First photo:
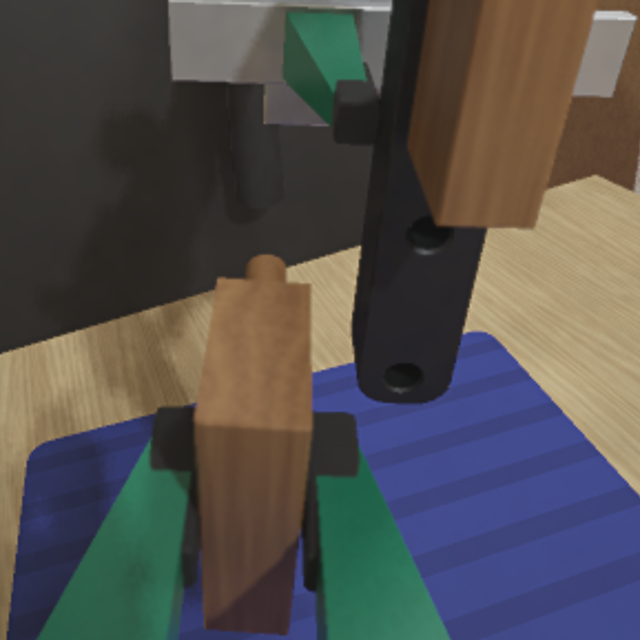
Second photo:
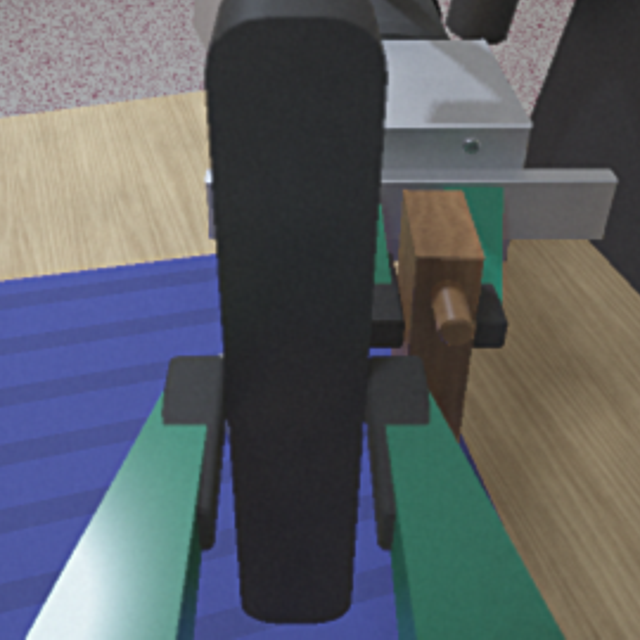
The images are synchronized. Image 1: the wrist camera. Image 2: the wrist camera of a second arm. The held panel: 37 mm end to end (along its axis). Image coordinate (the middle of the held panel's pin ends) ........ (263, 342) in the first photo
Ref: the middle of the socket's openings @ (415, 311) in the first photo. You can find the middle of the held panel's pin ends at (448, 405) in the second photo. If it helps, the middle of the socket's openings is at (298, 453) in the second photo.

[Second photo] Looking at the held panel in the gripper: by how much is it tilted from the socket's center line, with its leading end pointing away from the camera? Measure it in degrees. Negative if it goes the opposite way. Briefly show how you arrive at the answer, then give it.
Leading end at (448, 405)
30 mm back along its center line: (427, 301)
If it were straight, that would be at (424, 295)
The difference has a component of 6.3 px farther from the camera
At about 2.91 px/mm, that's 6.3 / 2.91 = 2.2 mm
Its tail end leans asin(2.2 / 30) = 4° that way, so its leading end points closer to the camera
=> -4
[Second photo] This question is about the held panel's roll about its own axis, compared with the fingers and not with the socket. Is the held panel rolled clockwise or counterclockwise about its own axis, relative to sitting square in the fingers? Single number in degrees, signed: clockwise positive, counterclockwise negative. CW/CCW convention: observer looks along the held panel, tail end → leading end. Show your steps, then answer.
Across its leading end, its midline runs from (431, 404) to (464, 405)
Square in the fingers, that would run from (431, 404) to (464, 405)
So it's rolled about 0°
=> 0
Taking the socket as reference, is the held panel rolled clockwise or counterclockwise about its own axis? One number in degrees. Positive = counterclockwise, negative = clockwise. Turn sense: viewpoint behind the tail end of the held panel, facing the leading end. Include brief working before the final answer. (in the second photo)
Across its leading end, its midline runs from (431, 404) to (464, 405)
Matched to the socket, that would run from (431, 404) to (464, 405)
So it's rolled about 0°
=> 0
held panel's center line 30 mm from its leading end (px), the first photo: (252, 498)
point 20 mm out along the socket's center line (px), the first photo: (436, 390)
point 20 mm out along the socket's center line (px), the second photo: (298, 365)
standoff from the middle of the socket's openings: 10.2 mm
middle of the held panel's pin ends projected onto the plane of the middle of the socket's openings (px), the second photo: (458, 452)
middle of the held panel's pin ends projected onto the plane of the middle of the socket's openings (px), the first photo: (264, 305)
